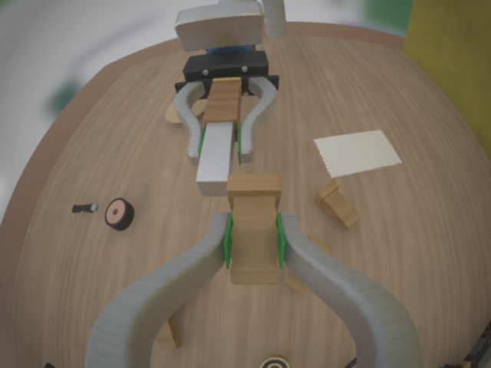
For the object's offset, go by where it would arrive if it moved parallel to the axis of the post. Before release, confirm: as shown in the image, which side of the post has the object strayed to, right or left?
Right
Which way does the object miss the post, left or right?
right
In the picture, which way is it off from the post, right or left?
right
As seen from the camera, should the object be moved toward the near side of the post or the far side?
far
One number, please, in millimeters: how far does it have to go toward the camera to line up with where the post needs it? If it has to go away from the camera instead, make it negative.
-5 mm
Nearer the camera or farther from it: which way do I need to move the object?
Farther from it.
